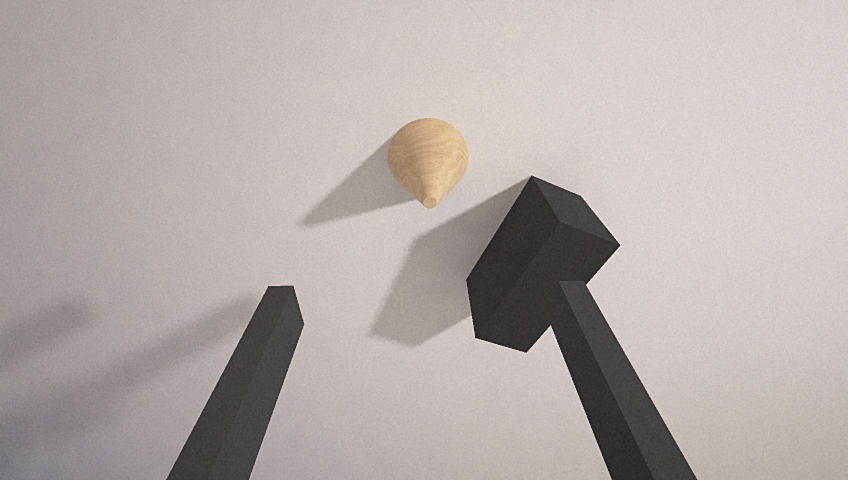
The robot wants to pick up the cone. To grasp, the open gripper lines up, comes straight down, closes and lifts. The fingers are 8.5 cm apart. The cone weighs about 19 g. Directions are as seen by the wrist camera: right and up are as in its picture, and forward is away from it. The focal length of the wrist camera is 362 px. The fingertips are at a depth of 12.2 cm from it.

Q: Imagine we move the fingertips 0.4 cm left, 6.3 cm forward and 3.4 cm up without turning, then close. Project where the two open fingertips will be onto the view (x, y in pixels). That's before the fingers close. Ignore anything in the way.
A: (334, 213) and (500, 211)

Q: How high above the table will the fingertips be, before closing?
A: 3.2 cm

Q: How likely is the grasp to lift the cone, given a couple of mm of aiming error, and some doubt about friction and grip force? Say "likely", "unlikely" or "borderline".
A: unlikely

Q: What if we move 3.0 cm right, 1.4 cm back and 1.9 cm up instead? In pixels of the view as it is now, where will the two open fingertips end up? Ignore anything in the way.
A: (383, 246) and (666, 241)

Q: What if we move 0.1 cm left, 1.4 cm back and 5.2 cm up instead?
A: (281, 135) and (566, 130)

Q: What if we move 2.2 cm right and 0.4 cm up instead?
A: (364, 290) and (615, 286)

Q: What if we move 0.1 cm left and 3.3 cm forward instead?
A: (325, 288) and (523, 285)

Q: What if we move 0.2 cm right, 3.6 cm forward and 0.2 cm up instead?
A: (332, 283) and (526, 279)

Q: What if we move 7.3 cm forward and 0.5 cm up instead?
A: (346, 269) and (503, 266)

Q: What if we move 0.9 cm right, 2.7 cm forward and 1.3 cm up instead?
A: (345, 258) and (551, 254)

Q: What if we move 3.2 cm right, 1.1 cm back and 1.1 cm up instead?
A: (393, 271) and (669, 267)
